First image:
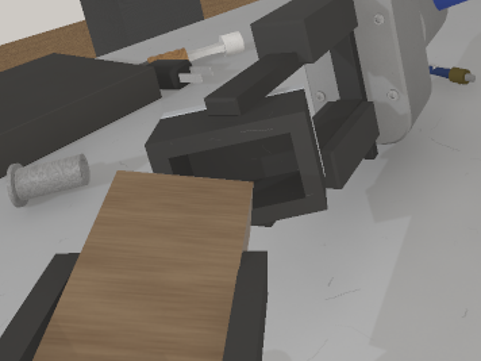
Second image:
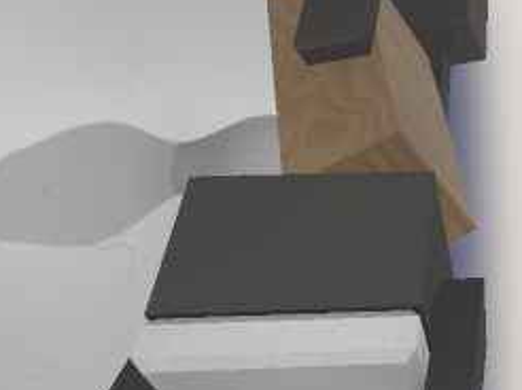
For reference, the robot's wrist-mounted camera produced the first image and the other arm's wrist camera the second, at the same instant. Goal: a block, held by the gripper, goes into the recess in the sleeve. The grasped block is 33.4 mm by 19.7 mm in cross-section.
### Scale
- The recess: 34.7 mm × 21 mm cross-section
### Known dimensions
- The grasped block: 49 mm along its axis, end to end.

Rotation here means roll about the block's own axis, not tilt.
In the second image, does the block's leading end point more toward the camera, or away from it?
Toward

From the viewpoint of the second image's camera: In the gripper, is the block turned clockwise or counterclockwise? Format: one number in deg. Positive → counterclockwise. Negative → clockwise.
+5.0
